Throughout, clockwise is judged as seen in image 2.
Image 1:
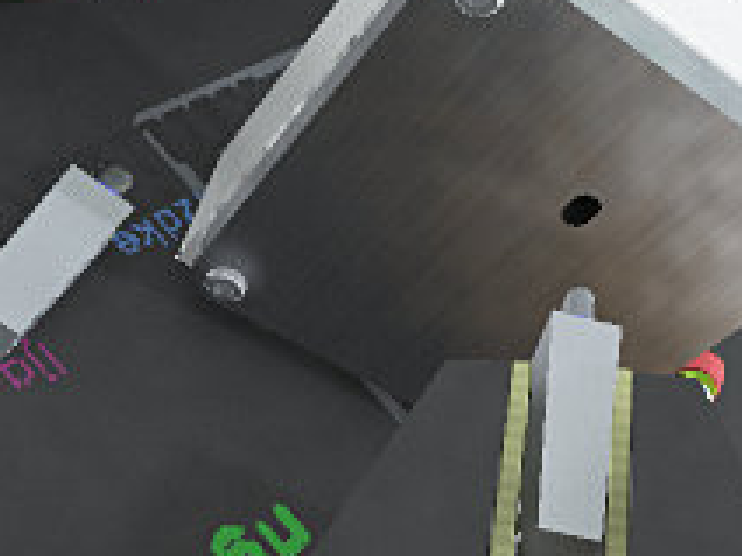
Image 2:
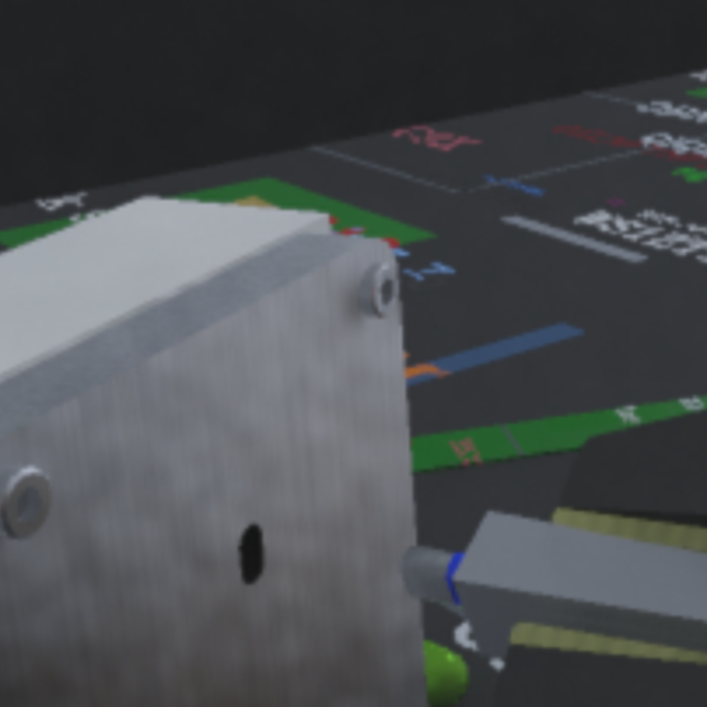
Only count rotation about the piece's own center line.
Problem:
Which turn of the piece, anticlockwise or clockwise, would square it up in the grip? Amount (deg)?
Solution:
anticlockwise, 14°

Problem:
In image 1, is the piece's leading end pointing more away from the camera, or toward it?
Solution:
away

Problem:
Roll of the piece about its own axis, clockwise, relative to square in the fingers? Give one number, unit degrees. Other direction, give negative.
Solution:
14
